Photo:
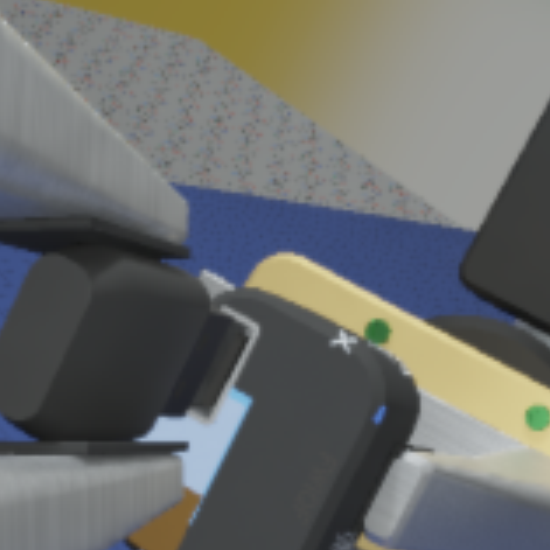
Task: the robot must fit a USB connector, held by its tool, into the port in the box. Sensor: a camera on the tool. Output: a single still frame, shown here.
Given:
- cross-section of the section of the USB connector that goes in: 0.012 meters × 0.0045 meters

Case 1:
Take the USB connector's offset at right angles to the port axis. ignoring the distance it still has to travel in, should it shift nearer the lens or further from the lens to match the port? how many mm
further from the lens, 5 mm
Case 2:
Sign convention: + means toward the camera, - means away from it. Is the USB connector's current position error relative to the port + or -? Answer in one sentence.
The error is +.
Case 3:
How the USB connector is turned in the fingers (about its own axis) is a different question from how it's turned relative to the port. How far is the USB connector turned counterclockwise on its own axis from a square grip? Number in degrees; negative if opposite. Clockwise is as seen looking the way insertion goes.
-28
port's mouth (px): (215, 366)
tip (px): (192, 358)
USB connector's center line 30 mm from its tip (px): (75, 342)
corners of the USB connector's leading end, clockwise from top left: (199, 297), (234, 317), (184, 419), (150, 399)
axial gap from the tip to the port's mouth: 23 mm
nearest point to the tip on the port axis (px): (146, 349)
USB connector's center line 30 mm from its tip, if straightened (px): (82, 330)
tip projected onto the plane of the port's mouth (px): (256, 374)
